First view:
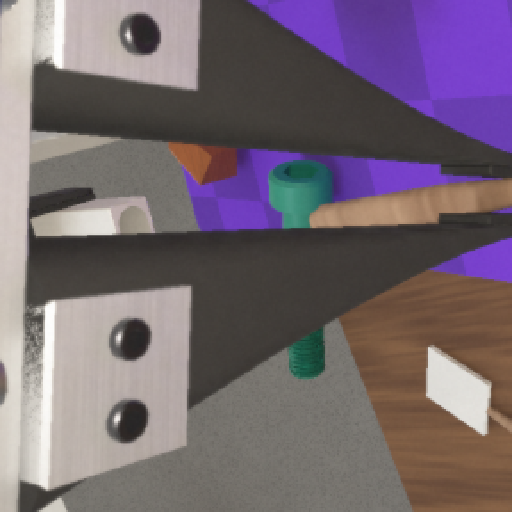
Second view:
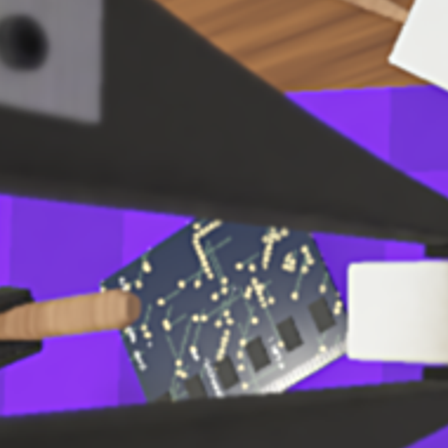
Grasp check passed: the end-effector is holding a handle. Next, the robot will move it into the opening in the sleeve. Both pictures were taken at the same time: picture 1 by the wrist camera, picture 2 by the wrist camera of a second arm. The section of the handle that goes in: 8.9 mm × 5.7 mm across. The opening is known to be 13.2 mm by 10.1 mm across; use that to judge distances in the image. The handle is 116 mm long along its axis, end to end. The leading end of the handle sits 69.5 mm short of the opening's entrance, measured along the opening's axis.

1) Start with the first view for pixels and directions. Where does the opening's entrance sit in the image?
x=135, y=228
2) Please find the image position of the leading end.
x=315, y=223
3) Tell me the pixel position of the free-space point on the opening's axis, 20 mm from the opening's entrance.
x=183, y=226
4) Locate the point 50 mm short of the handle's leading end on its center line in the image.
x=486, y=196
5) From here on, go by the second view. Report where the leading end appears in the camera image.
x=132, y=307
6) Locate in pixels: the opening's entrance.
x=374, y=311
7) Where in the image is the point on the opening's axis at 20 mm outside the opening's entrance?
x=299, y=310
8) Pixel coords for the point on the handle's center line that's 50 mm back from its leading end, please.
x=11, y=324
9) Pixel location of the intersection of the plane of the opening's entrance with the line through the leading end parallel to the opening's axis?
x=361, y=311
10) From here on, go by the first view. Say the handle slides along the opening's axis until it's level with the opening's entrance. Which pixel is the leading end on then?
x=126, y=232
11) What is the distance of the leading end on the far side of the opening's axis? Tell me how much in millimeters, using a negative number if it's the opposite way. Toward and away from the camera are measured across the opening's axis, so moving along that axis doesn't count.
-3.1
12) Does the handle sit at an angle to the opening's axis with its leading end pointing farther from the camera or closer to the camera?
farther
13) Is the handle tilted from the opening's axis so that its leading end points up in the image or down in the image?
down
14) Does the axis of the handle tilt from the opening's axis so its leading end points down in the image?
yes
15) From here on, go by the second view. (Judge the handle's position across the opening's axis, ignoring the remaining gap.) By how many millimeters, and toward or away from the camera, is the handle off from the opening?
3.2 mm toward the camera.
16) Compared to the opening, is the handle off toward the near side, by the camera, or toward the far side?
Toward the near side, 3.2 mm.
